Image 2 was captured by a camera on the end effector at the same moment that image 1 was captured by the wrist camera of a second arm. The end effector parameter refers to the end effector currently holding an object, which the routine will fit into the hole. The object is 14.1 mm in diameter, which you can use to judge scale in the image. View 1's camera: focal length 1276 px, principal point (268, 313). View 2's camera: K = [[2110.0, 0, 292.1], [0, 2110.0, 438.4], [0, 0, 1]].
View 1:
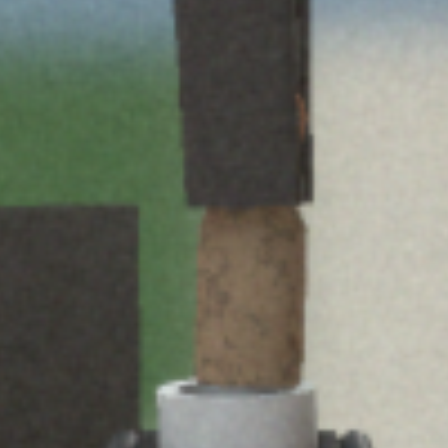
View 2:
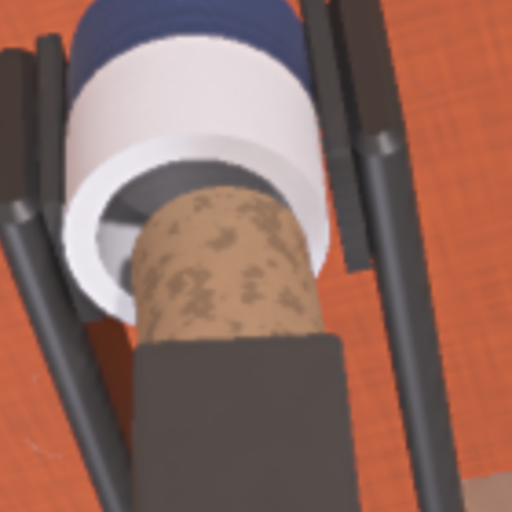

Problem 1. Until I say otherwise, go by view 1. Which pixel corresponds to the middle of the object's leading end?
(248, 383)

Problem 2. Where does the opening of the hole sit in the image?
(237, 387)

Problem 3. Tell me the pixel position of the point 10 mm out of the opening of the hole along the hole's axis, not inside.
(234, 310)

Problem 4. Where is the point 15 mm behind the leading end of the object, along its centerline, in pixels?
(252, 267)

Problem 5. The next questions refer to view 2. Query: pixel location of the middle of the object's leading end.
(219, 257)

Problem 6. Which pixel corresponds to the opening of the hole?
(197, 239)

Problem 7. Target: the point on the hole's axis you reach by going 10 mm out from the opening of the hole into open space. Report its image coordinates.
(200, 325)

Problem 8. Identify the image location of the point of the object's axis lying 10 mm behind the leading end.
(231, 336)

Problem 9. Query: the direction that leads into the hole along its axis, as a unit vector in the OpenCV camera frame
[-0.06, -0.71, 0.70]

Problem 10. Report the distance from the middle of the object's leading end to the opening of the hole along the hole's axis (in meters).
0.0007

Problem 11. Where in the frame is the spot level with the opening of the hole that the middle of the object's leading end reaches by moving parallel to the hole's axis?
(219, 251)

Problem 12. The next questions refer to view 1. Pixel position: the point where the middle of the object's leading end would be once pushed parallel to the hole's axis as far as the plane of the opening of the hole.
(248, 388)

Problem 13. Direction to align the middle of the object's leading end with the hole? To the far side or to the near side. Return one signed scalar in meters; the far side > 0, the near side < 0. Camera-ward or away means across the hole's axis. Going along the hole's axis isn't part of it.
0.0016

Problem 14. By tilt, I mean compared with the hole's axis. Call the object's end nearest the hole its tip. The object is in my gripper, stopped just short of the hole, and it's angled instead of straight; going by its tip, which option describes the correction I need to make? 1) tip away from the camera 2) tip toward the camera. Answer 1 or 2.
1

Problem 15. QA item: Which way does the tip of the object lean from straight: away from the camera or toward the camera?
The tip leans 3.2° toward the camera.
